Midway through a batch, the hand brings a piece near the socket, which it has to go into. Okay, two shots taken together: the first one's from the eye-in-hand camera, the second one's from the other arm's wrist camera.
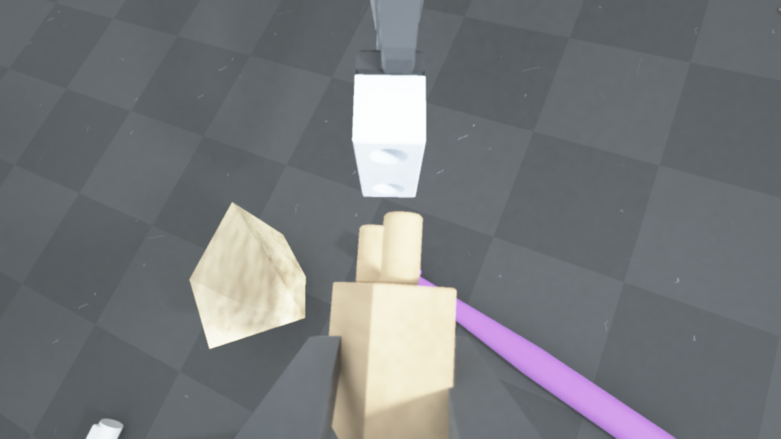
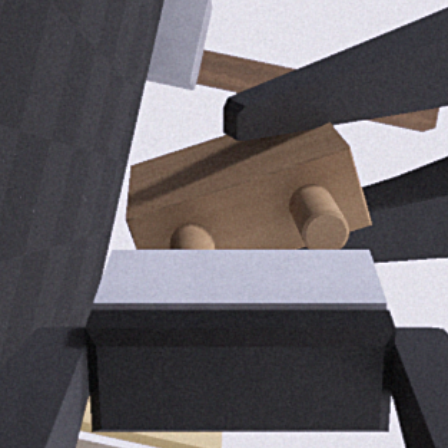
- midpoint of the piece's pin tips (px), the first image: [388, 221]
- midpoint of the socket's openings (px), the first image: [389, 174]
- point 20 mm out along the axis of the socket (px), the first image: [387, 250]
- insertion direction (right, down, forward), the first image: [0.01, -0.97, 0.25]
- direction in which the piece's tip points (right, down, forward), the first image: [0.06, -0.99, 0.15]
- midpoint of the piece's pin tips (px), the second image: [261, 255]
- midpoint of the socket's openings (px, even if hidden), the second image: [240, 294]
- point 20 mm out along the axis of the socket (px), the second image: [240, 238]
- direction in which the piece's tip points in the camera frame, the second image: [0.10, 0.25, -0.96]
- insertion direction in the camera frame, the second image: [0.00, 0.30, -0.96]
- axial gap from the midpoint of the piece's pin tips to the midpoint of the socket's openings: 13 mm
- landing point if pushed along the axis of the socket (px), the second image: [263, 294]
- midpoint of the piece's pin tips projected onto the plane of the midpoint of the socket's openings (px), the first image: [388, 169]
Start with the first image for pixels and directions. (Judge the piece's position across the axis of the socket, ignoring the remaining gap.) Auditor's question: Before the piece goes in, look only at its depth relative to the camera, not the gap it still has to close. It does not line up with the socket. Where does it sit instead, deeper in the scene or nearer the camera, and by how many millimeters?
Nearer the camera, 4 mm
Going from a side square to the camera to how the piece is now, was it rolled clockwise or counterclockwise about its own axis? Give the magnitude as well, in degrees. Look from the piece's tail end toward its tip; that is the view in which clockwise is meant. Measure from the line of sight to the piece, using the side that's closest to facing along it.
clockwise, 16.0°
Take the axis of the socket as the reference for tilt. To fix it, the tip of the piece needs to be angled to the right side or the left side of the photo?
It needs to be angled to the left side.
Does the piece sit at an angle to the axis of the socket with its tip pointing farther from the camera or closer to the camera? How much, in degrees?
closer, 5.9°
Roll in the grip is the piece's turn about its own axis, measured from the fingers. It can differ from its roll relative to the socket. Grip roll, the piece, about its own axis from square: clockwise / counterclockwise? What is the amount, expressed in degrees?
clockwise, 16.6°
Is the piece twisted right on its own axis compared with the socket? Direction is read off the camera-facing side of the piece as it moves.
yes
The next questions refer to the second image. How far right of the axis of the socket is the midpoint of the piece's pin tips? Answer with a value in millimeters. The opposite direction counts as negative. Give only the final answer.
4
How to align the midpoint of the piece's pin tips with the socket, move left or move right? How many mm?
left, 4 mm
